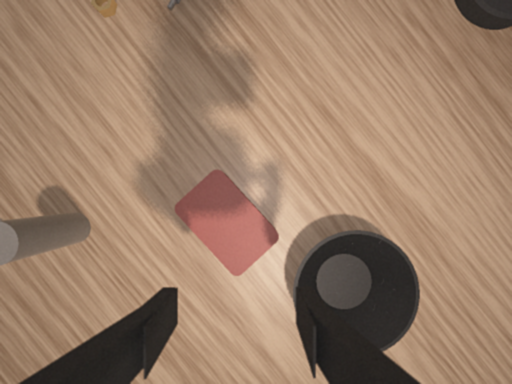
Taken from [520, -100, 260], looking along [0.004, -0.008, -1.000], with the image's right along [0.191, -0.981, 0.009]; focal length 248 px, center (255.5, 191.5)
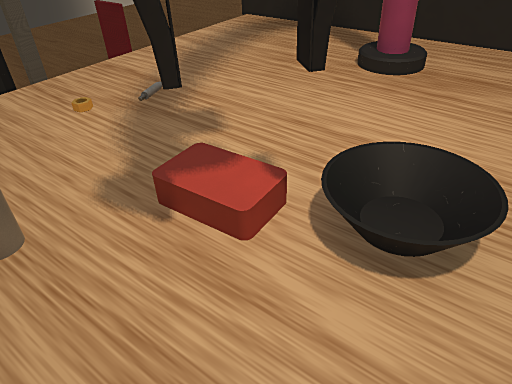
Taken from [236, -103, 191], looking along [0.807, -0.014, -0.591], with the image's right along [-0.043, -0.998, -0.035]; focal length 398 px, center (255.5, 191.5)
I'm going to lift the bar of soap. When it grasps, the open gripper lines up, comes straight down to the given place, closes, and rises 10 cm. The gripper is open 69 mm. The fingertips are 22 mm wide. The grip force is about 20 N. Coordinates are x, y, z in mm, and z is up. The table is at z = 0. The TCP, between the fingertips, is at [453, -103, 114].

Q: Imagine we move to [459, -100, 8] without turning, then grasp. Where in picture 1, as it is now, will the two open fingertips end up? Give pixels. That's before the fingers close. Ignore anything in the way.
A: [208, 251] and [276, 251]

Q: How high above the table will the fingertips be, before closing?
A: 8 mm

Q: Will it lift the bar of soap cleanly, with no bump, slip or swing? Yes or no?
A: No

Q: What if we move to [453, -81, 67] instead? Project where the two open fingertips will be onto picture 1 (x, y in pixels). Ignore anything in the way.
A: [168, 272] and [257, 272]
